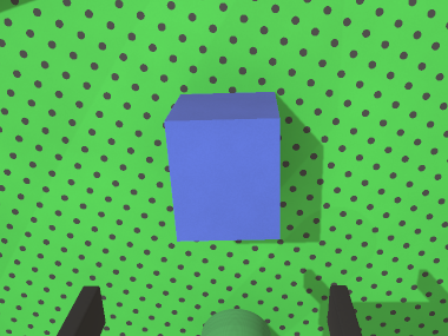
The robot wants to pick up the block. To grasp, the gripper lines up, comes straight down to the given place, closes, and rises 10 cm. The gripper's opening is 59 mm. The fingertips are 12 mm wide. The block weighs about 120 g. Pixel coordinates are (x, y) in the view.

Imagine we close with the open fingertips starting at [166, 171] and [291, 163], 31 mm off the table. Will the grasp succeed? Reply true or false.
true
